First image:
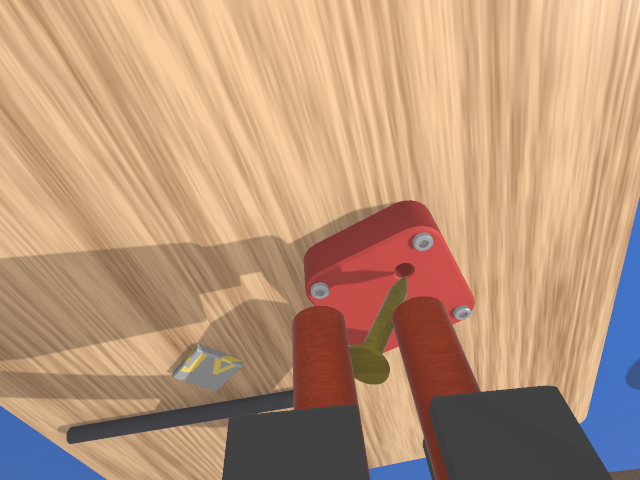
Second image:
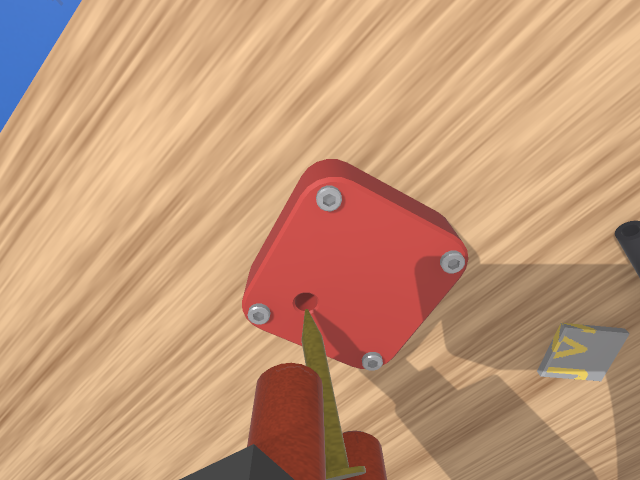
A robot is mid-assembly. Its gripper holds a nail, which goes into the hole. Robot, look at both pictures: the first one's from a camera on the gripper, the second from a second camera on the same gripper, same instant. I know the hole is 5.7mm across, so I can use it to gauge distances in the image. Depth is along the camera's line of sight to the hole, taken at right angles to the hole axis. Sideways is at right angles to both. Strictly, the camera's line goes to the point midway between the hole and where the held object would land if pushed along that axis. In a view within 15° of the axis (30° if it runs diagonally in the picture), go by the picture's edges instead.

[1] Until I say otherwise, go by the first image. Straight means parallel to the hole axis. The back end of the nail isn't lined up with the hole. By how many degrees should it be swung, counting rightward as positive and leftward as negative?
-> +25°
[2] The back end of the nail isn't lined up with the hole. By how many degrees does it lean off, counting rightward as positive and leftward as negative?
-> -25°
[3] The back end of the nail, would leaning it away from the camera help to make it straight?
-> Yes
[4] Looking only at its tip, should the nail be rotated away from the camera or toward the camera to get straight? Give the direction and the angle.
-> Toward the camera, 16°
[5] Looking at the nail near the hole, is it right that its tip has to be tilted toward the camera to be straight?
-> Yes
